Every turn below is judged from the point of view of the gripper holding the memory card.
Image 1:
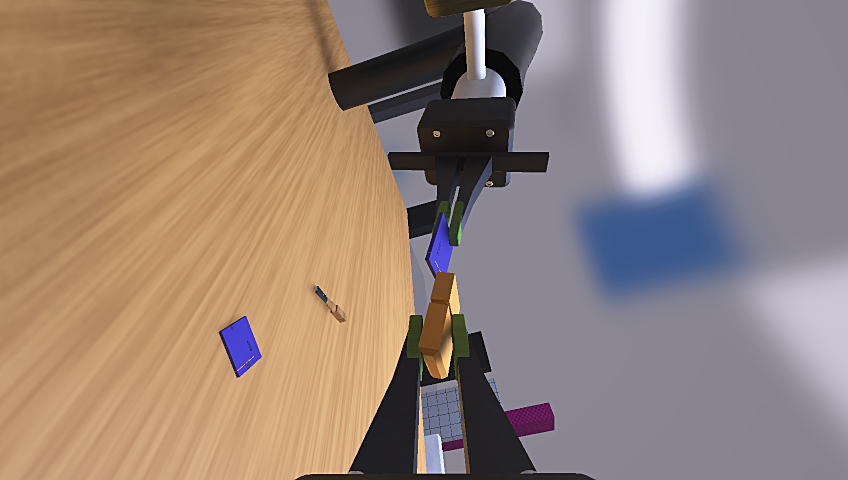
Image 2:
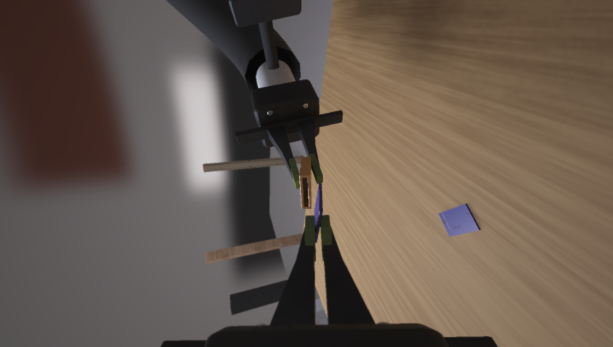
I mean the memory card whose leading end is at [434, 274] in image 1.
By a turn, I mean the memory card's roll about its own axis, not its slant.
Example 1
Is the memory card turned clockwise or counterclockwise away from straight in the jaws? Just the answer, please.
Clockwise
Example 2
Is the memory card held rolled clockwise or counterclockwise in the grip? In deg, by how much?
Clockwise, 10.2°
